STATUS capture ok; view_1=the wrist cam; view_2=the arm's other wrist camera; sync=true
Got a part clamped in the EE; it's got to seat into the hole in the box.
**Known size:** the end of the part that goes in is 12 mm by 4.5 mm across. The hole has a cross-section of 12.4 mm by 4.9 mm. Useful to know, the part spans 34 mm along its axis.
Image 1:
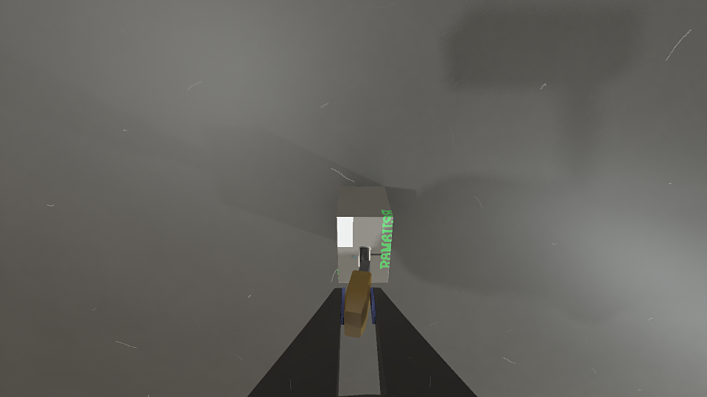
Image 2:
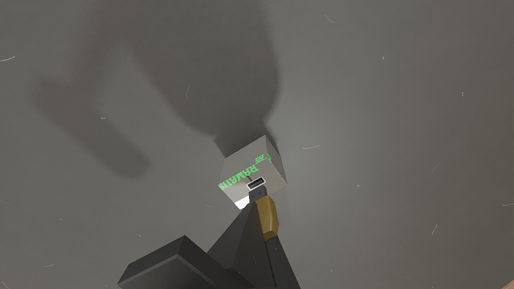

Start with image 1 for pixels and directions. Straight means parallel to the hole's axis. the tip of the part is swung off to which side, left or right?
right
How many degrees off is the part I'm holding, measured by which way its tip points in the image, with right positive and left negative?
11°
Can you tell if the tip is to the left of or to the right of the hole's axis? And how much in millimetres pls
right, 0.2 mm
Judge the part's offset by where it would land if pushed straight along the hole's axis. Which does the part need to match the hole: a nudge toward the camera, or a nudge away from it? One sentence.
It needs a nudge toward the camera.
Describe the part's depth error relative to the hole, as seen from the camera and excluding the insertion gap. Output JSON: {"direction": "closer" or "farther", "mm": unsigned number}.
{"direction": "farther", "mm": 1.3}
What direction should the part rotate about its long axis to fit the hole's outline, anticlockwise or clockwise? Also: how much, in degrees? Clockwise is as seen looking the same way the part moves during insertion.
0°
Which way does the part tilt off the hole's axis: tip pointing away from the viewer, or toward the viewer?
away
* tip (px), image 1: (365, 269)
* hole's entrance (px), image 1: (364, 256)
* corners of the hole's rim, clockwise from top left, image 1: (360, 247), (369, 247), (368, 265), (359, 266)
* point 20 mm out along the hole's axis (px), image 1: (366, 283)
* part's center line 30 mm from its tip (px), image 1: (354, 316)
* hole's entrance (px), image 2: (256, 183)
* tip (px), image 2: (257, 189)
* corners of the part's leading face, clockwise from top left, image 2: (248, 191), (262, 184), (266, 187), (251, 195)
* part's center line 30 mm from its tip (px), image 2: (262, 230)
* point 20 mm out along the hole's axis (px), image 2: (256, 202)
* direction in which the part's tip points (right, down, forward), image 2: [-0.13, -0.58, 0.81]
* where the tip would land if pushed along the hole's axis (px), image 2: (257, 182)
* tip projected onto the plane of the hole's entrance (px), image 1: (364, 258)
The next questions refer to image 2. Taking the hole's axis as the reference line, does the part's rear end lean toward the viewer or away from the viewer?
away
